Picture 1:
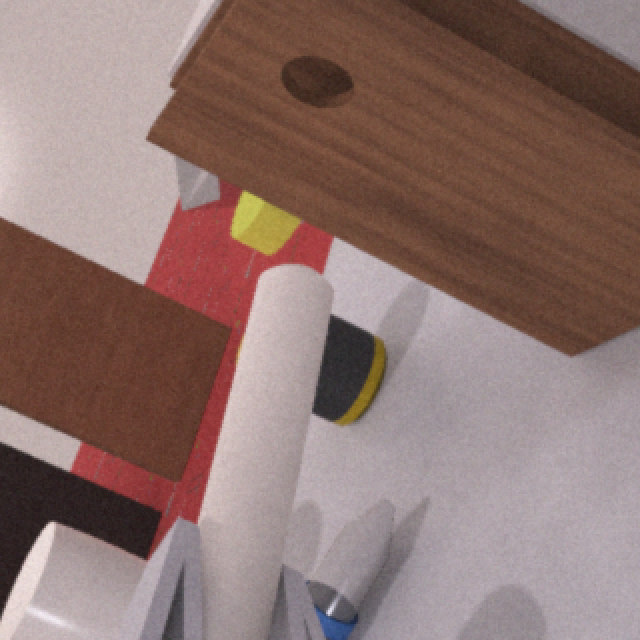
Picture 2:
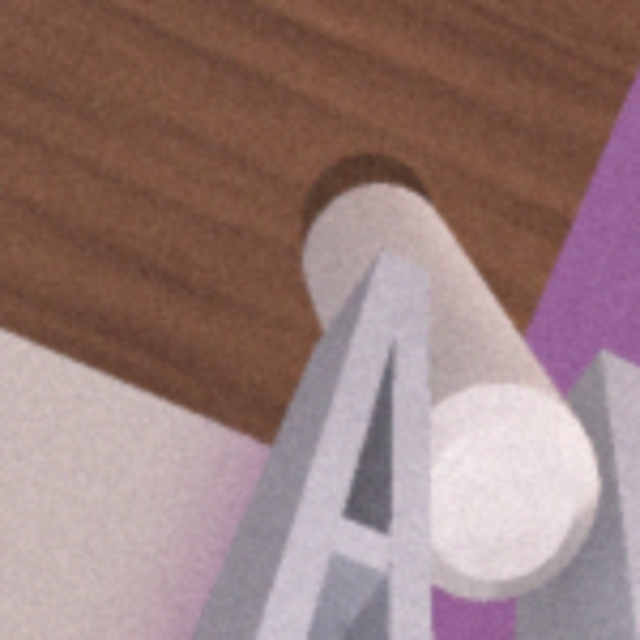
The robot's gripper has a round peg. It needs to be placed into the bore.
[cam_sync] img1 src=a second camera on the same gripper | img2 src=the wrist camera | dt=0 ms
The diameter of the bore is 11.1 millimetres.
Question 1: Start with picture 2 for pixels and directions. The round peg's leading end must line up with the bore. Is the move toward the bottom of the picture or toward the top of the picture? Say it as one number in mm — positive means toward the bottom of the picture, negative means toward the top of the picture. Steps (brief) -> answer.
Tip at [375, 254], bore at [366, 221]
Gap along the axis ≈ 32.2 mm
Pushed straight in, it lands at [298, 202]
Its miss has a component of 21.0 px toward the top of the picture
Scale that way ≈ 12.48 px/mm
Offset = 21.0 / 12.48 = 1.7 mm
Final answer: +1.7
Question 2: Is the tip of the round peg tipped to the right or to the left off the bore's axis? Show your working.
Tip at [375, 254]
50 mm back along its center line: [495, 492]
If it were straight, that would be at [579, 391]
The difference has a component of 82.9 px to the left
At about 20.42 px/mm, that's 82.9 / 20.42 = 4.1 mm
Its back end leans asin(4.1 / 50) = 5° that way, so its tip points to the right
Final answer: right
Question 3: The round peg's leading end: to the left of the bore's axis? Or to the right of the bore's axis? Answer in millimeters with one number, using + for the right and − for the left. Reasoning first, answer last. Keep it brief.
Tip at [375, 254], bore at [366, 221]
Gap along the axis ≈ 32.2 mm
Pushed straight in, it lands at [298, 202]
Its miss has a component of 68.7 px to the left
Scale that way ≈ 12.02 px/mm
Offset = 68.7 / 12.02 = 5.7 mm
Final answer: -5.7
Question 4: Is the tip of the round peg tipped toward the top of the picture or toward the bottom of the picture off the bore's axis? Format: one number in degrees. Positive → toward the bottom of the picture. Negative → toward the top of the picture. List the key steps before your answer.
Tip at [375, 254]
50 mm back along its center line: [495, 492]
If it were straight, that would be at [579, 391]
The difference has a component of 98.0 px toward the bottom of the picture
At about 21.99 px/mm, that's 98.0 / 21.99 = 4.5 mm
Its back end leans asin(4.5 / 50) = 5° that way, so its tip points toward the top of the picture
Final answer: -5
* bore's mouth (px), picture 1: [317, 82]
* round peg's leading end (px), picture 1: [297, 280]
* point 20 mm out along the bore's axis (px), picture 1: [280, 190]
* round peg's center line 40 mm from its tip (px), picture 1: [232, 575]
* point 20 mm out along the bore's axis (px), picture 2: [418, 253]
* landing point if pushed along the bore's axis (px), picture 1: [354, 98]
